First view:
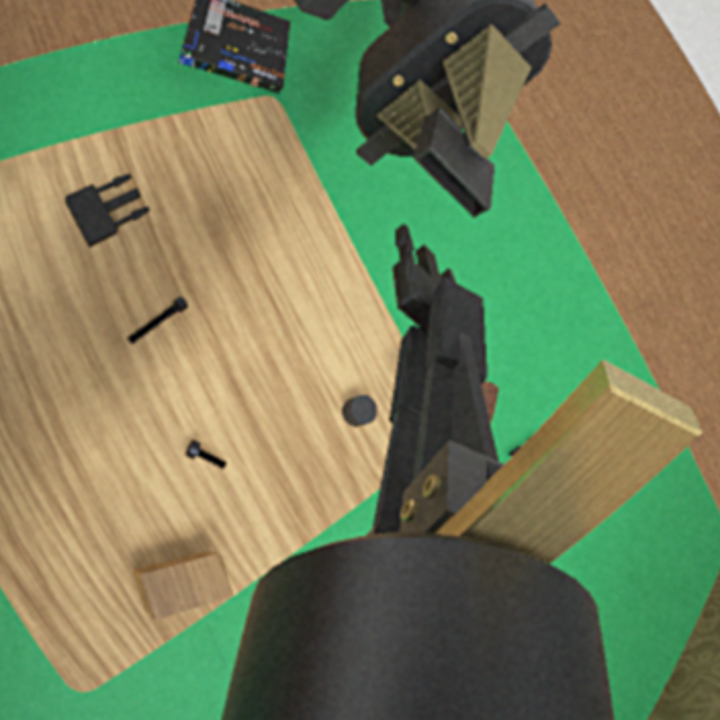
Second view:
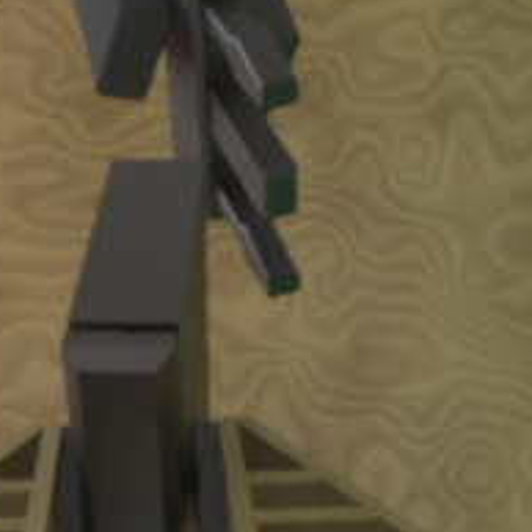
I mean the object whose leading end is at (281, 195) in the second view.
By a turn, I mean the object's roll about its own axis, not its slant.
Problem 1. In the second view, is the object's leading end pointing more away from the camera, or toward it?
Toward
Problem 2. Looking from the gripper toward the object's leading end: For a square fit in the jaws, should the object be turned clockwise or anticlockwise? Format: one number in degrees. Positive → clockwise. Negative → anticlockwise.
-20.9
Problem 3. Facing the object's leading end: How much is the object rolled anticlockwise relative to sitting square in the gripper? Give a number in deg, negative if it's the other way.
+20.9
